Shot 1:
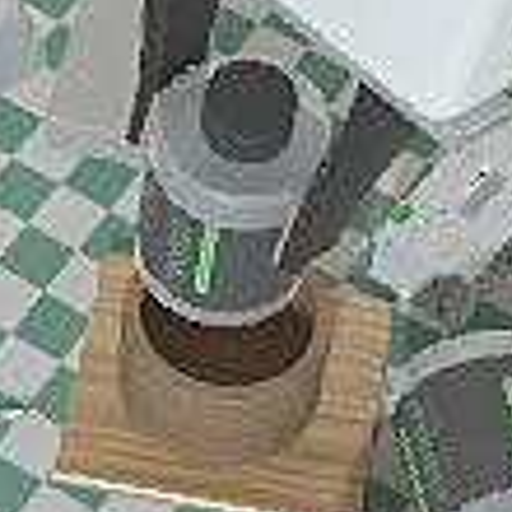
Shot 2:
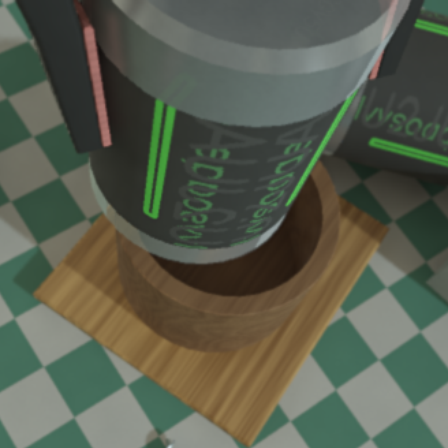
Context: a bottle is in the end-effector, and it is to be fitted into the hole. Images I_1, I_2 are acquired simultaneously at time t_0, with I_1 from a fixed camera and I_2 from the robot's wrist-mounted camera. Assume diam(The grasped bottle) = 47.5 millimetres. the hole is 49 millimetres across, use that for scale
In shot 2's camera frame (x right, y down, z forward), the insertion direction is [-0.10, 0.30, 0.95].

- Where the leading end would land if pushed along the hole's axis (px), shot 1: (216, 279)
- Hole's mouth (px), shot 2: (229, 206)
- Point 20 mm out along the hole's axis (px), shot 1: (234, 270)
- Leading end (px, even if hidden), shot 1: (219, 255)
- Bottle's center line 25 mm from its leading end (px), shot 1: (229, 205)
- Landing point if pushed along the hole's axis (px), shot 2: (187, 199)
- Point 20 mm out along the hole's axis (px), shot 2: (243, 162)
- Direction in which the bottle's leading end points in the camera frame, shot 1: [-0.06, 0.53, 0.85]
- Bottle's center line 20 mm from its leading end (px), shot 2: (205, 119)

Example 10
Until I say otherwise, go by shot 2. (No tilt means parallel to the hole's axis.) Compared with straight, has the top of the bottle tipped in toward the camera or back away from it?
It has tipped 1.5 degrees back away from the camera.

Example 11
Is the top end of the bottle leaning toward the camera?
No
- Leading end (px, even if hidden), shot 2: (192, 174)
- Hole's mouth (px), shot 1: (228, 311)

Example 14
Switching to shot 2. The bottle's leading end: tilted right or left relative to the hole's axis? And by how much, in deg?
2.3° left

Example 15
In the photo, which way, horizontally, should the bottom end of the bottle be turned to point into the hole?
Right
